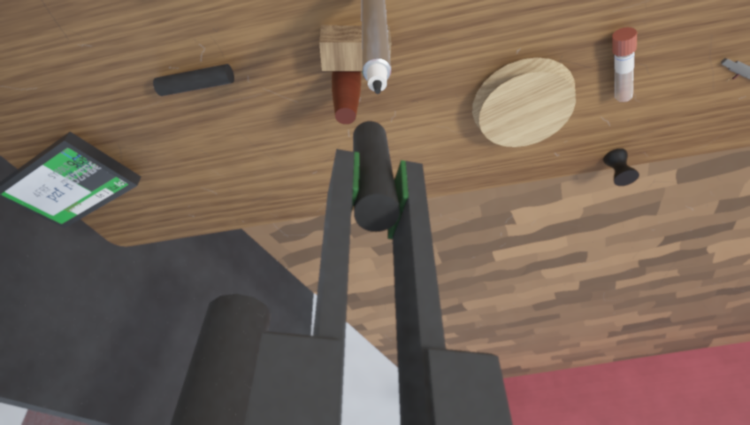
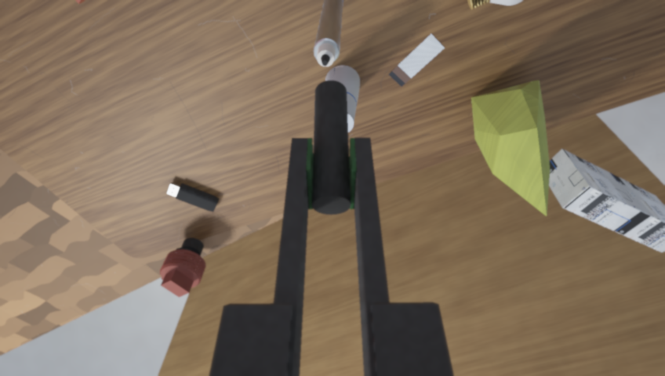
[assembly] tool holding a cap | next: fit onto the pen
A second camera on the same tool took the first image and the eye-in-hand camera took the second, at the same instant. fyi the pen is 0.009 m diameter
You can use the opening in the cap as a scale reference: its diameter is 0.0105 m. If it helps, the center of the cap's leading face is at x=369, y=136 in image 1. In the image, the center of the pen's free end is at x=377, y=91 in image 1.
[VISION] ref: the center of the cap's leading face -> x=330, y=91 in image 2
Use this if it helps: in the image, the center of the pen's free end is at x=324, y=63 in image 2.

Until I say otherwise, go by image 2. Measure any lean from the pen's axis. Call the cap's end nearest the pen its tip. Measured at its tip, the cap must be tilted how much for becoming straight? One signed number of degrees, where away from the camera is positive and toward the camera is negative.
+18°
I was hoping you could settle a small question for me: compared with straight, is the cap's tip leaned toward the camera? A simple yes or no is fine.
Yes
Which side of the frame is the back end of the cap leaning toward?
Right
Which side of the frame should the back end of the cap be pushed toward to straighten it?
Left
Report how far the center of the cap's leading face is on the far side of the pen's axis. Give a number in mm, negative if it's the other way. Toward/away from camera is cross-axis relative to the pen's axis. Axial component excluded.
-0.6
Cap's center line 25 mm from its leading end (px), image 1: x=372, y=166
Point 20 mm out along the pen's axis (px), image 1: x=379, y=122
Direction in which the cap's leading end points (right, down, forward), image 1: [-0.06, -0.54, 0.84]
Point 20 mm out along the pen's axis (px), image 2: x=322, y=81
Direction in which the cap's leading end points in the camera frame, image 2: [-0.01, -0.84, 0.54]
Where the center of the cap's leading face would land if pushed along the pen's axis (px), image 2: x=333, y=63
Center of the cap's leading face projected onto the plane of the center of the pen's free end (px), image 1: x=368, y=90
